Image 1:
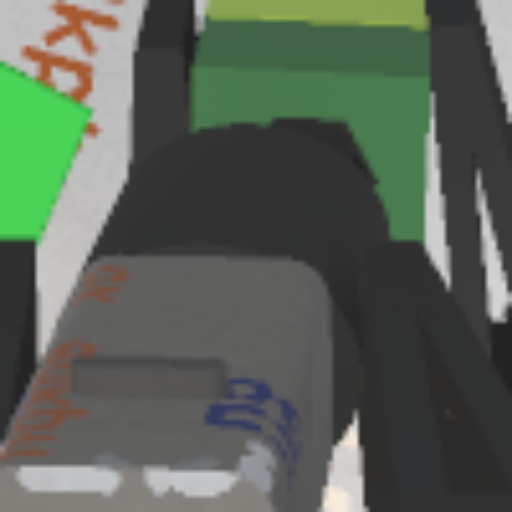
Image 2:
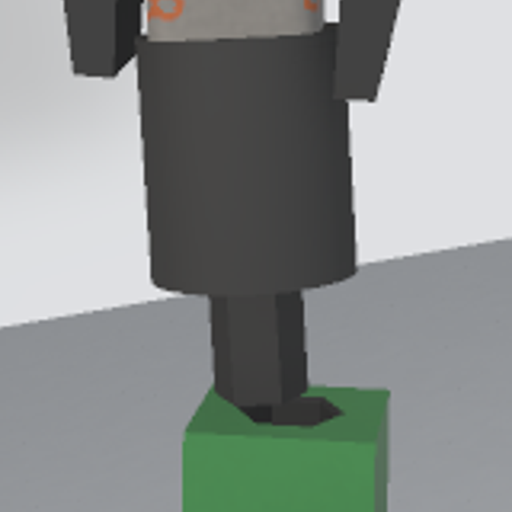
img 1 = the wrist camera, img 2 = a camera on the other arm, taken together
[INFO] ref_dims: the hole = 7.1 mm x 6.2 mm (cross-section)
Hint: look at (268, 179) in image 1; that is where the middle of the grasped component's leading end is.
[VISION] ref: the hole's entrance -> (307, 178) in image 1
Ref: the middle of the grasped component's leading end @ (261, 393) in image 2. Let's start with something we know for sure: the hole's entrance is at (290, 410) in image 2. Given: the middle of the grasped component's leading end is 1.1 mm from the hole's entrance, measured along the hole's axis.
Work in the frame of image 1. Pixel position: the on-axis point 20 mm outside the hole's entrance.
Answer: (296, 316)

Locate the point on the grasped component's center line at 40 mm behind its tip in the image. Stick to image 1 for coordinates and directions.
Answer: (160, 501)

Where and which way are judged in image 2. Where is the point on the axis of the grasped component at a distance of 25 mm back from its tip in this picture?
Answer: (240, 50)

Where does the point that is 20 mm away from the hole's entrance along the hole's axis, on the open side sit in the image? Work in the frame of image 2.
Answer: (294, 136)

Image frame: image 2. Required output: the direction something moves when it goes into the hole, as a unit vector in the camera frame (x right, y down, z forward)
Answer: [-0.01, 0.99, 0.10]

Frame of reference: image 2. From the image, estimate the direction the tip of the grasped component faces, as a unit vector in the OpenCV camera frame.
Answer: [0.06, 0.99, 0.09]

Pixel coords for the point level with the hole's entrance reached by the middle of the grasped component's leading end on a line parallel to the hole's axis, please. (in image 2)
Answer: (261, 407)

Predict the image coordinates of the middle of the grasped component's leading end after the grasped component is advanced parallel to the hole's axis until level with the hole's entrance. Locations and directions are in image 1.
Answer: (269, 173)

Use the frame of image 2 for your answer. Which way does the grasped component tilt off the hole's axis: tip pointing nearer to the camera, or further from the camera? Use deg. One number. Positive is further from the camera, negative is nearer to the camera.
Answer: -0.6

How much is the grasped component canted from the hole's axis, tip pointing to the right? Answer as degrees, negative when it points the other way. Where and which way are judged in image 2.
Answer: 4.1

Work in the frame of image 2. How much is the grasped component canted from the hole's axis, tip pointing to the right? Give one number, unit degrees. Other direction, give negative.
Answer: 4.1

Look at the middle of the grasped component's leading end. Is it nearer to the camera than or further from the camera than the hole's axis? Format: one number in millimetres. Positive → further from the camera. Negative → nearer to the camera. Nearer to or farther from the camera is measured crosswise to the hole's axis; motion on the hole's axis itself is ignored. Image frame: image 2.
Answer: 0.5

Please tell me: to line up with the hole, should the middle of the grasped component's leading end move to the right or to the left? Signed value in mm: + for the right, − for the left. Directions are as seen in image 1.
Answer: 2.1

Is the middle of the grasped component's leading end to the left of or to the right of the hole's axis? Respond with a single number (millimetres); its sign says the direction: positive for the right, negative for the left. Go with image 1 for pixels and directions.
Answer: -2.1
